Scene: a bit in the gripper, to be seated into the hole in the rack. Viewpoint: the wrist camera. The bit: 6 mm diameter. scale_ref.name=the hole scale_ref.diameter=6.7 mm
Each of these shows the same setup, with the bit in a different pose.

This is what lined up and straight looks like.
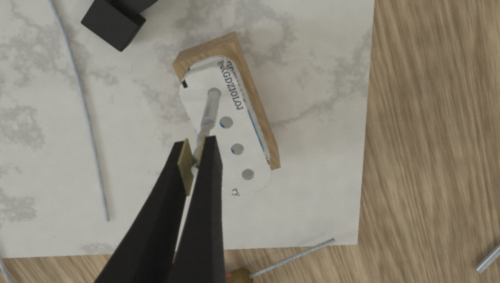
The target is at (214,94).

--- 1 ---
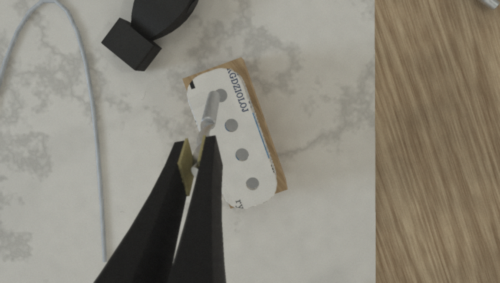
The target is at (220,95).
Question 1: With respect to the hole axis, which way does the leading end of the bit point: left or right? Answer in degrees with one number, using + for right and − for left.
-2
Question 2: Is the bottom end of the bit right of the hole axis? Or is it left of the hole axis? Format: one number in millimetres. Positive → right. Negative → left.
-2.3
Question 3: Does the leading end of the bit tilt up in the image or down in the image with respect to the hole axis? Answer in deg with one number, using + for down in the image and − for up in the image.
-18
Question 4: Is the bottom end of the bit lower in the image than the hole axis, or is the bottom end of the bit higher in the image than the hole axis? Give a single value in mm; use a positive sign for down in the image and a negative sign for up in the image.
0.1

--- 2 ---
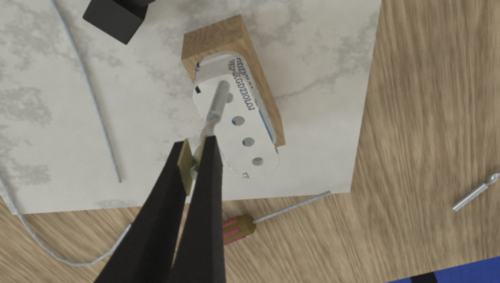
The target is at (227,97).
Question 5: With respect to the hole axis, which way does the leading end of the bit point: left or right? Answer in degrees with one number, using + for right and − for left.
7
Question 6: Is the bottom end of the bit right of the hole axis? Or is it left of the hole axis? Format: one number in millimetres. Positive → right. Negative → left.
-1.3
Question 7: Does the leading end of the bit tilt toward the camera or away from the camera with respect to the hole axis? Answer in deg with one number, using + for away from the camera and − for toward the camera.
11
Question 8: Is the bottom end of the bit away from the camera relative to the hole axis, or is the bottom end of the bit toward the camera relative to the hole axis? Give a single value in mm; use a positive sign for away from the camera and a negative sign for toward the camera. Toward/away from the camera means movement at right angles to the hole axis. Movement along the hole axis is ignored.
-10.5
